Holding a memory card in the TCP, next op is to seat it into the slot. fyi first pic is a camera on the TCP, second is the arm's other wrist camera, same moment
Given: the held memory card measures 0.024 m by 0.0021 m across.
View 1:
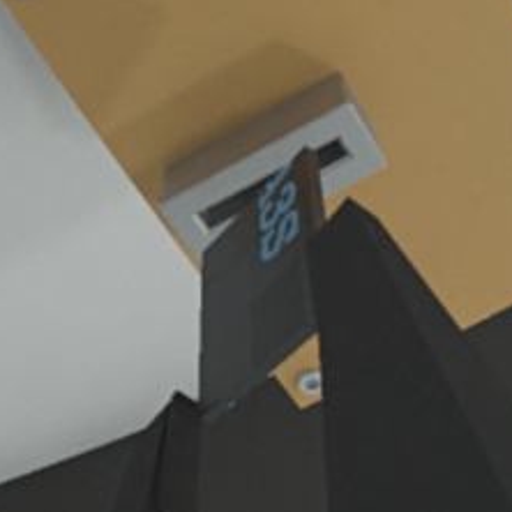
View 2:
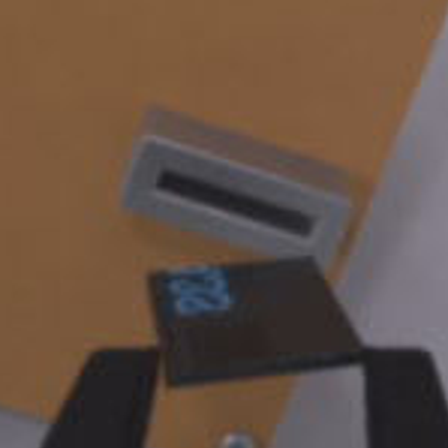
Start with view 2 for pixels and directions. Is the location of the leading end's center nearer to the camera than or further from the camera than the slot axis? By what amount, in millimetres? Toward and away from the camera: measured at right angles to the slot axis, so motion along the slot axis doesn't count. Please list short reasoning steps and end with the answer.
View 2: leading end at (229, 270), slot at (236, 206)
View 1: leading end at (257, 203), slot at (271, 187)
Let g be the gap along the axis, d the offset away from view 2's camera, and s the offset to the right in view 2
s ≈ -1.5 mm
In view 2 it looks 8.8 mm out along the axis: 0.41 g + 0.91 d + 0.01 s = 8.8
In view 1 it looks 2.1 mm out along the axis: 0.46 g - 0.57 d + 0.68 s = 2.1
Solving: g = 12.1 mm, d = 4.3 mm
So: further, 4.3 mm
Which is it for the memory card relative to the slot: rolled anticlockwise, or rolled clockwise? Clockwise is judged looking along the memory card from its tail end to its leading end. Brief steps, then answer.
Across its leading end, its midline runs from (145, 279) to (311, 262)
Matched to the slot, that would run from (150, 248) to (306, 292)
So it's rolled about 22° anticlockwise
So: anticlockwise
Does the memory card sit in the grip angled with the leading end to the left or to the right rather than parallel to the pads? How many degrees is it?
left, 13 deg
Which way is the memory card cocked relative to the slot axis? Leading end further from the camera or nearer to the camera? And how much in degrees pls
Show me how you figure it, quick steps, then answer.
Leading end at (229, 270)
30 mm back along its center line: (265, 361)
If it were straight, that would be at (234, 389)
The difference has a component of 23.3 px nearer to the camera
At about 7.66 px/mm, that's 23.3 / 7.66 = 3.0 mm
Its tail end leans asin(3.0 / 30) = 6° that way, so its leading end points further from the camera
So: further, 6 deg
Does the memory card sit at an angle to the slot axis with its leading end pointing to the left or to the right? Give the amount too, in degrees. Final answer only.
left, 7 deg
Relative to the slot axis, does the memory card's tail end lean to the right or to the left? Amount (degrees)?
right, 7 deg
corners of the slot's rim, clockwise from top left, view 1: (196, 216), (337, 139), (348, 157), (208, 232)
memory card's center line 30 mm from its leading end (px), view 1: (264, 357)
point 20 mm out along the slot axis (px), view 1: (276, 254)
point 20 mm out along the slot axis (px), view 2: (240, 268)
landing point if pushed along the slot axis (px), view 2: (228, 232)
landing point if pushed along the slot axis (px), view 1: (255, 166)
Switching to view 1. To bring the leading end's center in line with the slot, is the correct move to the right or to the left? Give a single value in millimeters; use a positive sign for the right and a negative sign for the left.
+2.3
